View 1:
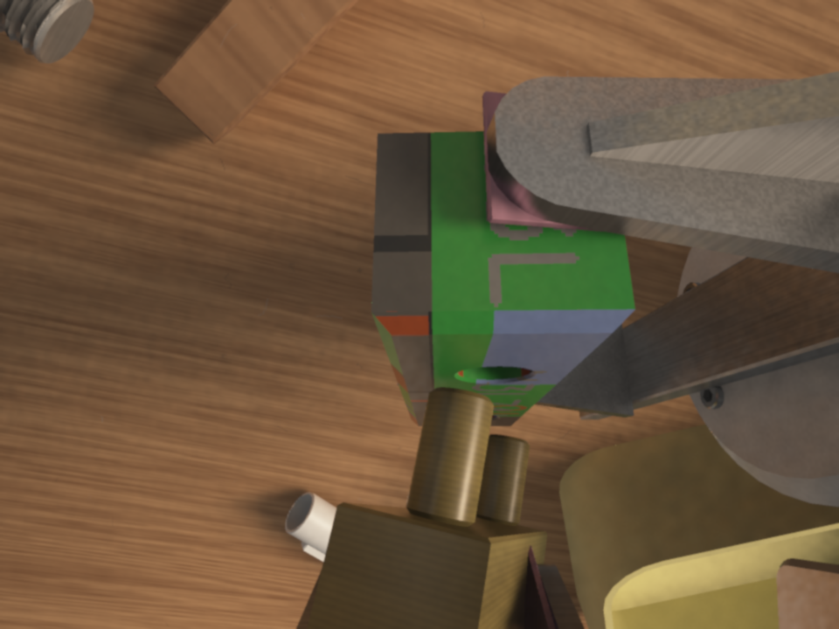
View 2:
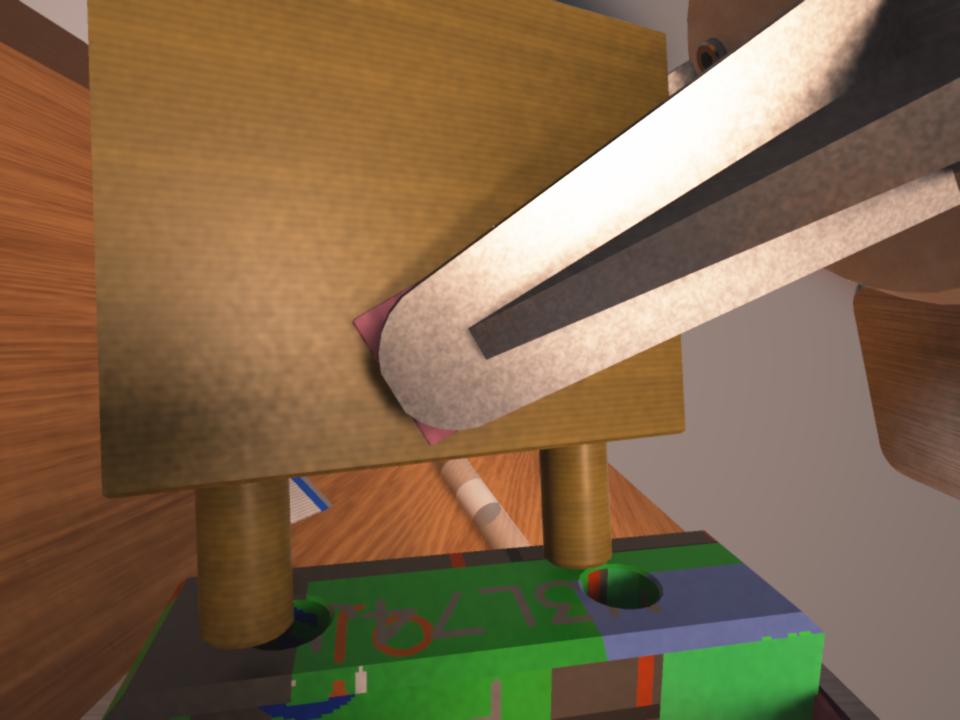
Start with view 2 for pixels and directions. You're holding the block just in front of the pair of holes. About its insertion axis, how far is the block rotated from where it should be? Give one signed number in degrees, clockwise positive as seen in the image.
-16°
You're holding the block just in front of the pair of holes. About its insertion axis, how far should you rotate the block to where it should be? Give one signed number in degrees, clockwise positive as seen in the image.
+16°
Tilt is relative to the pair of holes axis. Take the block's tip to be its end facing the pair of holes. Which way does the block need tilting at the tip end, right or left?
Left
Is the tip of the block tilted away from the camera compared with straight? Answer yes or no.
no
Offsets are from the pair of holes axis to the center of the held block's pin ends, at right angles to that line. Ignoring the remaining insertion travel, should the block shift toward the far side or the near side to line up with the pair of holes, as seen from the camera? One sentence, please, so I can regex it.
It should shift toward the far side.
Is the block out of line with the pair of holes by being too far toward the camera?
Yes
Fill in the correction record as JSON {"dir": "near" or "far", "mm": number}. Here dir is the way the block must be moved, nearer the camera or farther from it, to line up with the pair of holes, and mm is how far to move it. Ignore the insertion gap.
{"dir": "far", "mm": 1.7}
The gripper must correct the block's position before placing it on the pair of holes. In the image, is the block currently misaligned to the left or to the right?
To the left
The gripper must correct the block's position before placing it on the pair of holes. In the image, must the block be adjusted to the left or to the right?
To the right
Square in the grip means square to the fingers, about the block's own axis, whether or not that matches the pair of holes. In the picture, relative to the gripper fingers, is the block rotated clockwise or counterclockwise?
It's rotated counterclockwise.
